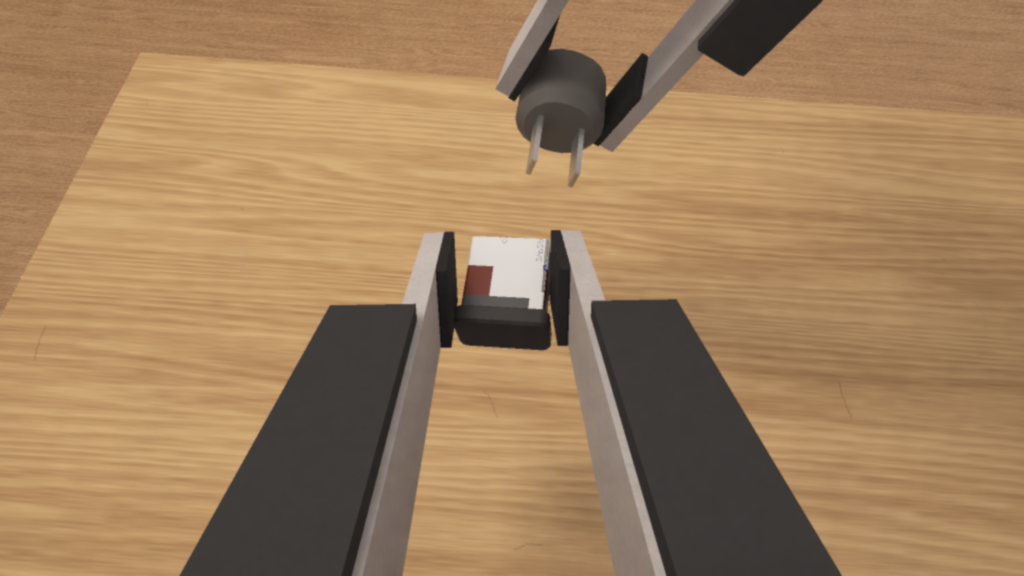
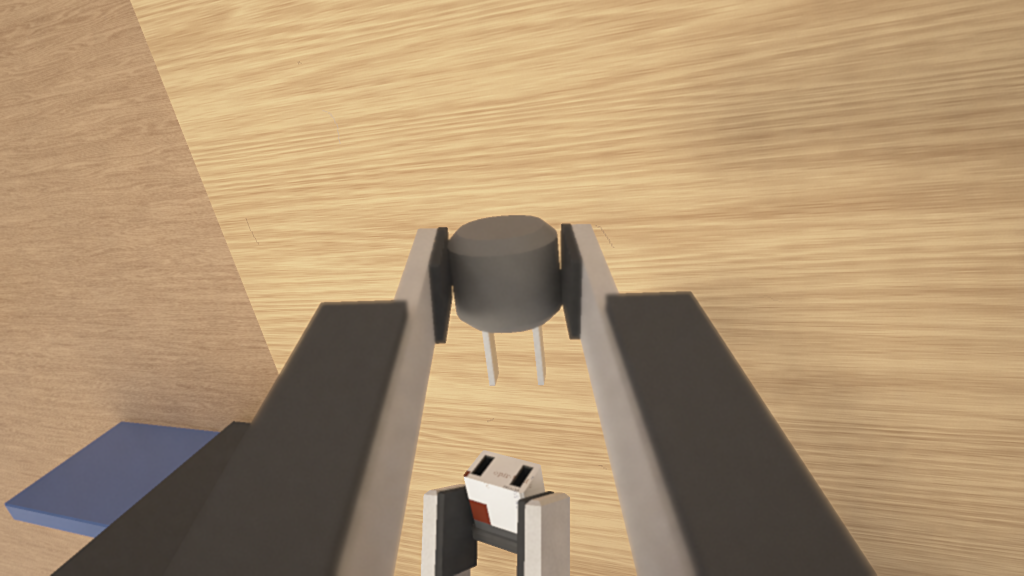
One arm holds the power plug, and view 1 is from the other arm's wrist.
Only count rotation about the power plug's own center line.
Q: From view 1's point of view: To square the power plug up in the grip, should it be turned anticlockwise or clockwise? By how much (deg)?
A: 9.1° clockwise

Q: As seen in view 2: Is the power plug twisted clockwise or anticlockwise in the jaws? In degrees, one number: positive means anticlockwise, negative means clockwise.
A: -9.1

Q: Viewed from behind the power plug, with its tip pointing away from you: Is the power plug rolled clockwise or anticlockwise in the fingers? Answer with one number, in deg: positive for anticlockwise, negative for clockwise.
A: -9.1

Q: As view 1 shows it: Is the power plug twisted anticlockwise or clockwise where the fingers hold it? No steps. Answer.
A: anticlockwise
